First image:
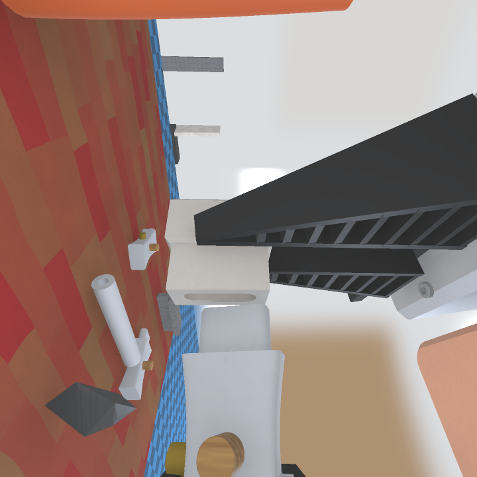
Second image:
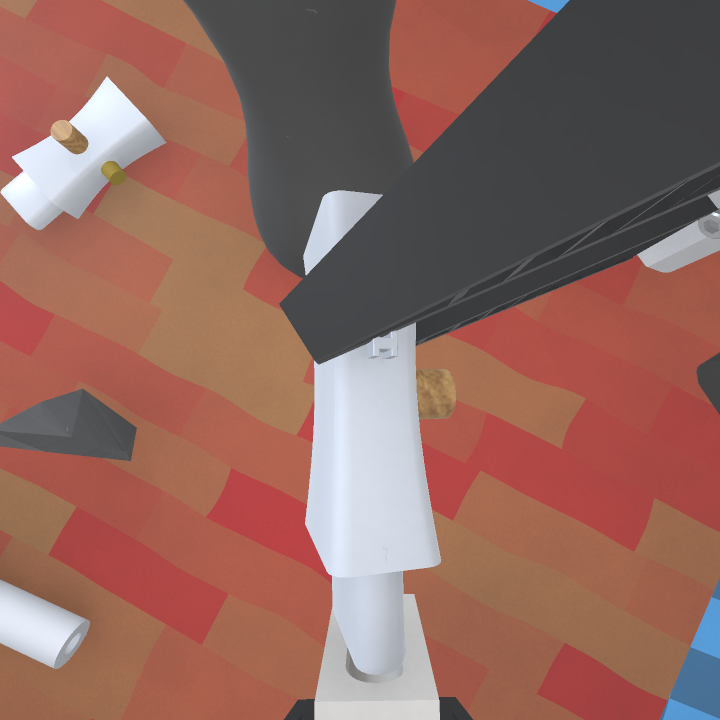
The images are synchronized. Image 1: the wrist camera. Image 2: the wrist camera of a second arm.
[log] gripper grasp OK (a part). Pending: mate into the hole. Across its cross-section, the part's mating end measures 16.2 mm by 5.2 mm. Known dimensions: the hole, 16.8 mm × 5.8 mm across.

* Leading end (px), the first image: (234, 308)
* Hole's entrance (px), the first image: (219, 297)
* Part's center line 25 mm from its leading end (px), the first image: (234, 438)
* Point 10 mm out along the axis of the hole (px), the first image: (217, 342)
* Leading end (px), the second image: (364, 632)
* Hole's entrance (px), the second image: (375, 636)
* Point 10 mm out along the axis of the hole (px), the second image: (373, 549)
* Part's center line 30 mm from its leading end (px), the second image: (359, 367)
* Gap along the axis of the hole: 2.2 mm
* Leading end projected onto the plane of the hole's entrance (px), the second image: (365, 654)
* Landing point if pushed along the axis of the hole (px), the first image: (234, 299)
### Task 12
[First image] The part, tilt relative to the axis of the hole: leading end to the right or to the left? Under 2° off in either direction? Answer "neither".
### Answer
neither
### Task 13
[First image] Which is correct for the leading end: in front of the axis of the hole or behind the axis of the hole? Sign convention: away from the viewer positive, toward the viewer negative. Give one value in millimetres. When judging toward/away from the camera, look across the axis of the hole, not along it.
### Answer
1.1
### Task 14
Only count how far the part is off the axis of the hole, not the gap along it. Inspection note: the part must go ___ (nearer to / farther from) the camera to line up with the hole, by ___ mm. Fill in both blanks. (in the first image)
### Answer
Nearer to, 1.1 mm
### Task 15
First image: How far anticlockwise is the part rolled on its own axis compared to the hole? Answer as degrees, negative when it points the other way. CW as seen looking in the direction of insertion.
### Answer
15
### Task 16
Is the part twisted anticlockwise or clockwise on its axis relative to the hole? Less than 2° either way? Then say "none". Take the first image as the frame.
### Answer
Anticlockwise
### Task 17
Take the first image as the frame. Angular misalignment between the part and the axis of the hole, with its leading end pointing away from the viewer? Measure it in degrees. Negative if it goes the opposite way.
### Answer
0
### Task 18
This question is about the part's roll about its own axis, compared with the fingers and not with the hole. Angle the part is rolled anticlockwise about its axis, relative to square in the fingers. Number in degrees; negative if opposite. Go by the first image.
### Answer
15
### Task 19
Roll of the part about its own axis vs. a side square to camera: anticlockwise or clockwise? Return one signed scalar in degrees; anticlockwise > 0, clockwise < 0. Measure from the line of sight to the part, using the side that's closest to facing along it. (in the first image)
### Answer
15
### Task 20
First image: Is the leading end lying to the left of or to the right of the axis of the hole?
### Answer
Right
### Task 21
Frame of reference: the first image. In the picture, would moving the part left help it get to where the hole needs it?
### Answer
Yes
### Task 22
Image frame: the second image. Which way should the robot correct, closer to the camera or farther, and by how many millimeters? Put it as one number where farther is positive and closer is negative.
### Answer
+3.7 mm
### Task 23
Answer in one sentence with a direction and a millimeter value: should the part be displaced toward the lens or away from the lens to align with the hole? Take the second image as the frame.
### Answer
It should be displaced 3.7 mm away from the lens.
